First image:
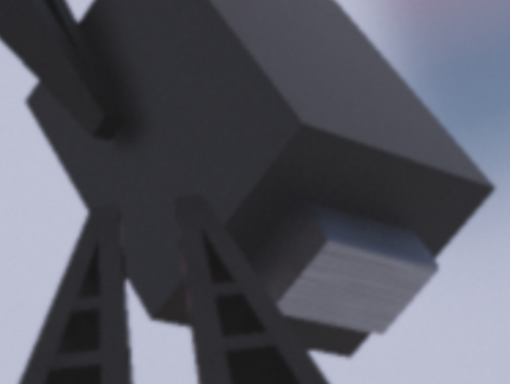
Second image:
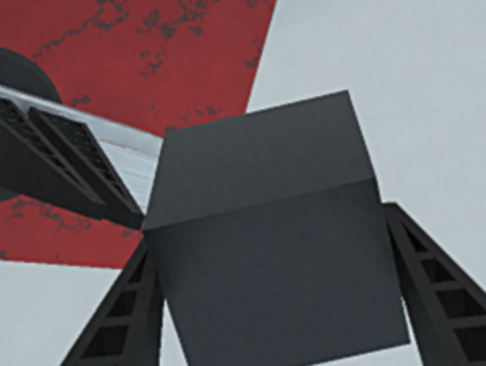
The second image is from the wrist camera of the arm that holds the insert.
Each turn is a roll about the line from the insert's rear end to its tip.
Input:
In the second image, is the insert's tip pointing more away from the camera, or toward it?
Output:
Away

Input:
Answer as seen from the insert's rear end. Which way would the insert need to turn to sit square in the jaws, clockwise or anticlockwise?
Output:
Clockwise

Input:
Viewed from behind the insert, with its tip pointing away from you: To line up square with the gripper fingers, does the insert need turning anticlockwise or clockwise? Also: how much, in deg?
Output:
8.2 degrees clockwise

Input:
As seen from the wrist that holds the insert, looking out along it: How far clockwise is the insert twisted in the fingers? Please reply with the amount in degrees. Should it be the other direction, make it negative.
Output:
-8.2

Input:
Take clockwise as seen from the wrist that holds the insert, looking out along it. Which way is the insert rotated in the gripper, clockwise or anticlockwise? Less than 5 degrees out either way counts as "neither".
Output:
Anticlockwise
